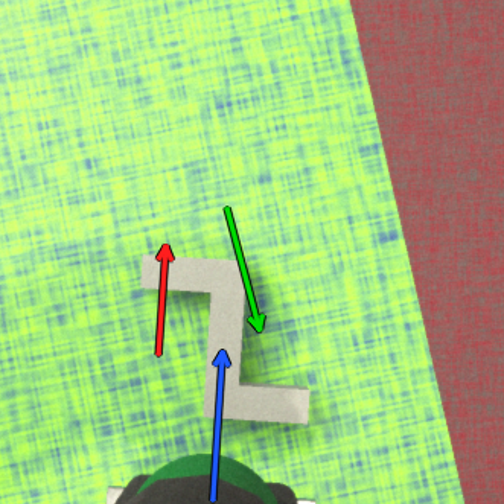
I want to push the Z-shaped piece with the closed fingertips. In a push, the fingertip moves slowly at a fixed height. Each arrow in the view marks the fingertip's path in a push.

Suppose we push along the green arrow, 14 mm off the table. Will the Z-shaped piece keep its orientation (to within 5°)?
No.
